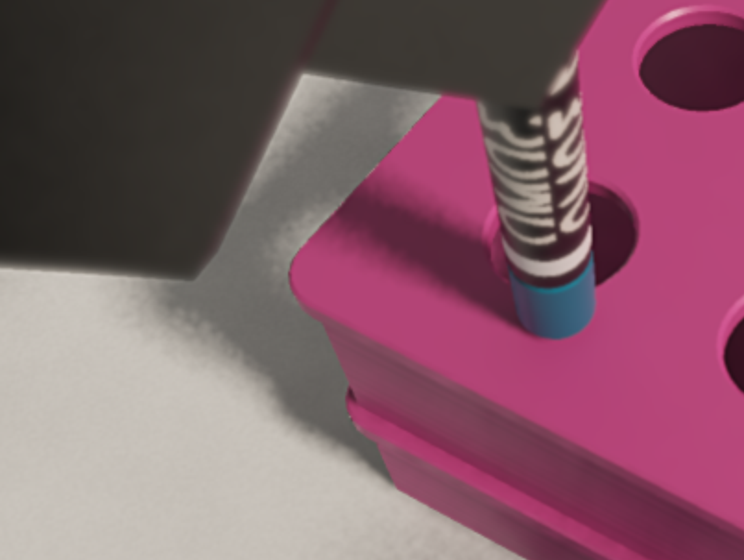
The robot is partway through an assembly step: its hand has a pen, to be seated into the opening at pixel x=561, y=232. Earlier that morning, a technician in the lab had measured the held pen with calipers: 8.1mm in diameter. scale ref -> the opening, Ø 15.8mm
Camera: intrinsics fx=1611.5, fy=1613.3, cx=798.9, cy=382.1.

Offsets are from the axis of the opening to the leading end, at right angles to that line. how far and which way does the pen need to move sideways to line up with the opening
2.1 mm right
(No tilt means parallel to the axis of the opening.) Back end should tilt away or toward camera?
away
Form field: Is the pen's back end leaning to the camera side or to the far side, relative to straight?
The back end leans 13° to the camera side.
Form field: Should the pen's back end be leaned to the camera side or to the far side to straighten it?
The back end should be leaned 13° to the far side.
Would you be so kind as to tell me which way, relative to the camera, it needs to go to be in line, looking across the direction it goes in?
Away from the camera
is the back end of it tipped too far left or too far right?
right
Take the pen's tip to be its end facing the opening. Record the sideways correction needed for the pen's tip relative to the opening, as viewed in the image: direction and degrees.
Right, 2°
